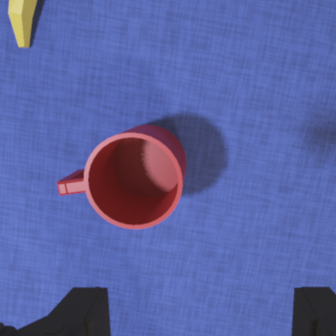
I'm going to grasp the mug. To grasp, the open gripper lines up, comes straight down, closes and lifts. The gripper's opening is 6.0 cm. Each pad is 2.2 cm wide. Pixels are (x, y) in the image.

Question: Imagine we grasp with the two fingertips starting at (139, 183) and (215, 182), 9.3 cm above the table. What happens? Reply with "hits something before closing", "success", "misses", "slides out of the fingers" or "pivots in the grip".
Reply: misses
